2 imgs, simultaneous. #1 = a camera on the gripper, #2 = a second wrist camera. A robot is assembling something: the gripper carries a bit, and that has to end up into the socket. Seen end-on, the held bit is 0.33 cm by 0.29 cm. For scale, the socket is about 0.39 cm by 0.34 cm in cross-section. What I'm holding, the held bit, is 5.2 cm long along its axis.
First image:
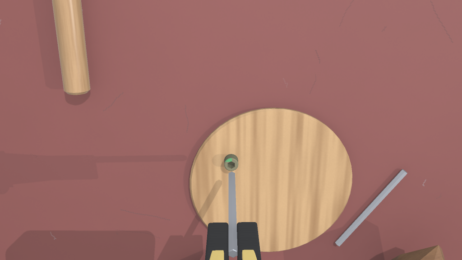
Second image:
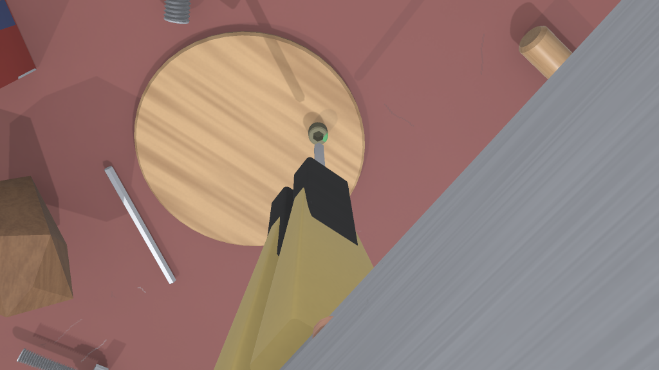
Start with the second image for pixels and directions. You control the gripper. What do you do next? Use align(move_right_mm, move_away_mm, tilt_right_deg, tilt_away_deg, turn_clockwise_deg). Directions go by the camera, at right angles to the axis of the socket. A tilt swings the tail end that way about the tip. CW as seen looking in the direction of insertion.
align(0.0, -0.2, 0, 0, 0)
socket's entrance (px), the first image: (231, 165)
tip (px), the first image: (231, 174)
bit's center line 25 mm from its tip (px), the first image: (232, 205)
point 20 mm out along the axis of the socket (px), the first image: (231, 186)
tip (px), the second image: (318, 147)
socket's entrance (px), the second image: (318, 136)
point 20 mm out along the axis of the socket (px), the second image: (319, 158)
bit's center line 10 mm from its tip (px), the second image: (319, 158)
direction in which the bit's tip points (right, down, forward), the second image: [-0.04, -0.43, 0.90]
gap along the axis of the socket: 9.6 mm
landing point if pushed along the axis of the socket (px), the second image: (318, 136)
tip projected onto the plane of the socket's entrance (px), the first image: (231, 164)
